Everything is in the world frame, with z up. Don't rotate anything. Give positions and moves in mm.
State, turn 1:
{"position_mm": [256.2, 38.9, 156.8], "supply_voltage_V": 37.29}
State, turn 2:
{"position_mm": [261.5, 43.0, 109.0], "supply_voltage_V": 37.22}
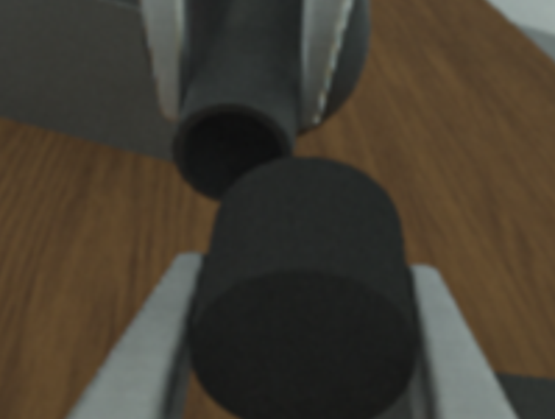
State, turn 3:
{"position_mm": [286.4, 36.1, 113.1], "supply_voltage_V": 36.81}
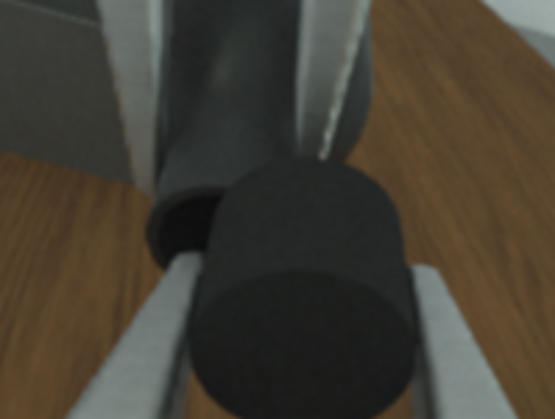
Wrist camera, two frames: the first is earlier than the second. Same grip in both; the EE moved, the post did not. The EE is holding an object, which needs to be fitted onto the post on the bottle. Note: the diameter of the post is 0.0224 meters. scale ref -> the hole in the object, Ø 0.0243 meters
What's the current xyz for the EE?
[286.4, 36.1, 113.1]

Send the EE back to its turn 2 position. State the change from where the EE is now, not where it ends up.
[-24.9, 6.9, -4.1]

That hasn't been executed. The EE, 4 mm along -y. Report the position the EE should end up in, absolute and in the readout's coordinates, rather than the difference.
[286.4, 32.1, 113.1]
